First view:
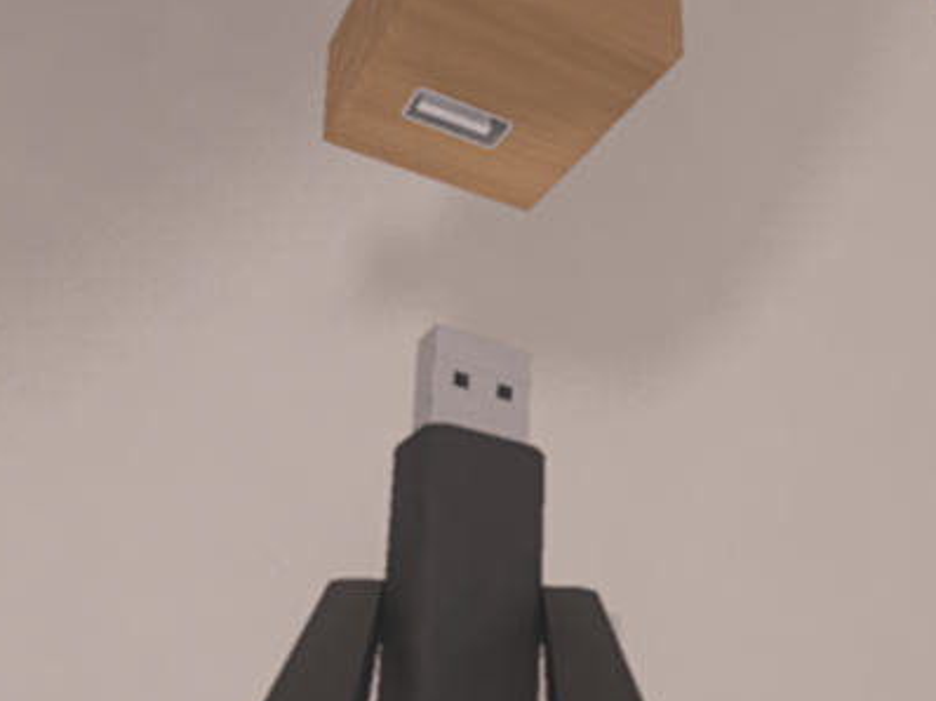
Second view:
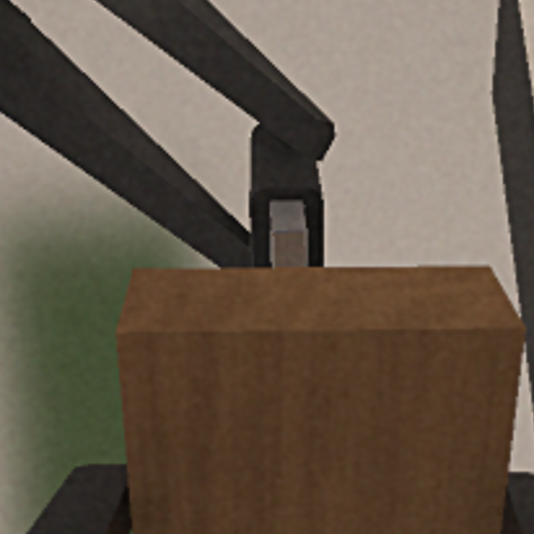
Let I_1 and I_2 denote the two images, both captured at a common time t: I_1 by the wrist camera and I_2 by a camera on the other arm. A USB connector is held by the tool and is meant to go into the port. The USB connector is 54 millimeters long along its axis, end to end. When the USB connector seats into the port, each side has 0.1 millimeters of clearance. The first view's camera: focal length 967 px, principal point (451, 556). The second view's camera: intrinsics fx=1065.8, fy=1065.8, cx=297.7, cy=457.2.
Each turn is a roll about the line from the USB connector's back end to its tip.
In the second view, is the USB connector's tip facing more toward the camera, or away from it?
Toward

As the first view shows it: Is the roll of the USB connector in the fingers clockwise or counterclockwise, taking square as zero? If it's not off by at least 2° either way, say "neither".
Clockwise

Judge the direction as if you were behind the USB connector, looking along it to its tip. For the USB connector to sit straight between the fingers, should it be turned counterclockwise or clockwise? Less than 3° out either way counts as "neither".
Counterclockwise

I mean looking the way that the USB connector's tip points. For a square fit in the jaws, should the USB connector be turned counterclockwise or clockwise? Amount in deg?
28.9° counterclockwise
